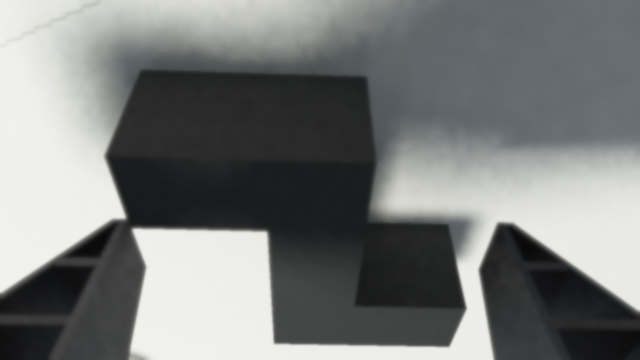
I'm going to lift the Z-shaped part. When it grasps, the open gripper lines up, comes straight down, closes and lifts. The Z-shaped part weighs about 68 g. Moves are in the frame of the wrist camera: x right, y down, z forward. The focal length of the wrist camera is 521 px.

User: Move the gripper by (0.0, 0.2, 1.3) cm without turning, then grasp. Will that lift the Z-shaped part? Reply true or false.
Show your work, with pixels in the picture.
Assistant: Open fingertips: (157, 247) and (469, 250)
Their height above the table: 2.3 cm
Way in: clear.
The fingers overlap it by 0.4 cm from their tips.
Width at the pads: 2.0 cm
Once gripped, the pads press on it head-on.
Weight: about 68 g
Center of mass: (314, 226), 0.3 cm horizontally from the middle of where it's gripped
The pads can hold that.
Answer: true
